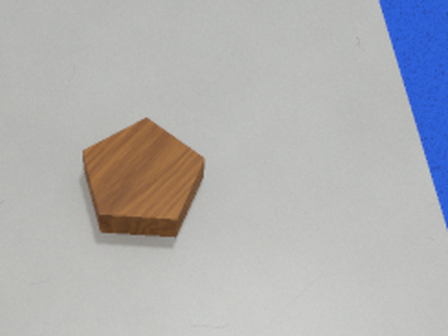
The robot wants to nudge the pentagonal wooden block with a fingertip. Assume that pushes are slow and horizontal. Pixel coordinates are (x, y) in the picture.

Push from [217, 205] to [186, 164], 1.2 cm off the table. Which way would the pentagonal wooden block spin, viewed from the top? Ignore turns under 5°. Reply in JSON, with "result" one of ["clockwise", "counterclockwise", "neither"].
{"result": "counterclockwise"}
